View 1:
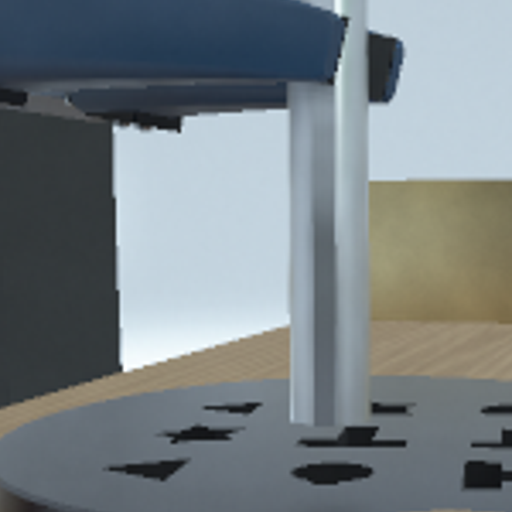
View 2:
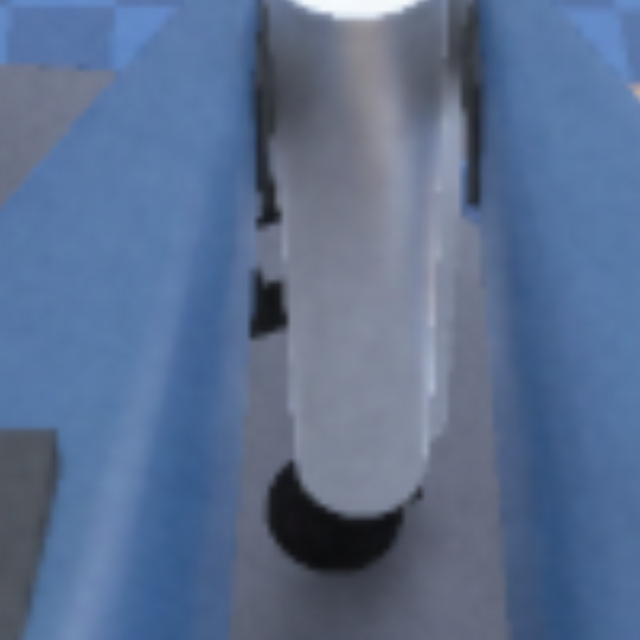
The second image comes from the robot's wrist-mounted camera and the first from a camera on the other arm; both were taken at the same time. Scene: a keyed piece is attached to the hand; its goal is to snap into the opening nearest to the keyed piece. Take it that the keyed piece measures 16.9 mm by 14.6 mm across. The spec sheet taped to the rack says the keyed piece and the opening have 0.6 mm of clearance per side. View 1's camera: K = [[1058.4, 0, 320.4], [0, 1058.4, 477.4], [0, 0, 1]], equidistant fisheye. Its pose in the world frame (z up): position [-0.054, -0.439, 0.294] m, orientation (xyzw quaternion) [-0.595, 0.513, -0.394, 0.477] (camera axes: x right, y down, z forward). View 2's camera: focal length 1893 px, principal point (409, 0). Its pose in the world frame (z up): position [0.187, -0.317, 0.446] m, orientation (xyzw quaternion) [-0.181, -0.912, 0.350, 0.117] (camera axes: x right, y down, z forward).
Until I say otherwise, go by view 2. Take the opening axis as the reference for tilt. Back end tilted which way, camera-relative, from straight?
Toward the camera.
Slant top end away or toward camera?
away
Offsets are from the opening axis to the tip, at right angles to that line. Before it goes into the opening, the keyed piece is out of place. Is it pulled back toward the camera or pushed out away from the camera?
Pushed out
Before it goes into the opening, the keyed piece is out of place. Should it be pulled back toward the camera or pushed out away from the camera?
Pulled back
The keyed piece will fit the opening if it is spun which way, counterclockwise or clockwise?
clockwise
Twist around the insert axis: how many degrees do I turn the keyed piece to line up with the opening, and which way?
4.1°, clockwise
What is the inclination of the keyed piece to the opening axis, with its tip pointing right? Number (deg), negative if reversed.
3.9
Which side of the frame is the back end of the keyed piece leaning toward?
Left
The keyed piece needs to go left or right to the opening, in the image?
Left
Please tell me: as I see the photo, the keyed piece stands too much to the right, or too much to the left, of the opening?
Too much to the right
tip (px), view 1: (330, 420)
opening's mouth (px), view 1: (332, 472)
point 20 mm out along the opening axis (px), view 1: (330, 365)
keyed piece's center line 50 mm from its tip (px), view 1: (328, 146)
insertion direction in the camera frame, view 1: [0.02, 0.97, 0.23]
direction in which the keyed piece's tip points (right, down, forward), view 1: [0.01, 0.99, 0.16]
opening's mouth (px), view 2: (334, 509)
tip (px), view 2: (361, 454)
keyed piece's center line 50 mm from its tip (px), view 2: (359, 191)
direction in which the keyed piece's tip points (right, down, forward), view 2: [-0.02, 0.66, 0.75]
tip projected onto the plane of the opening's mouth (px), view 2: (355, 500)
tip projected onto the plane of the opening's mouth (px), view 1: (331, 475)
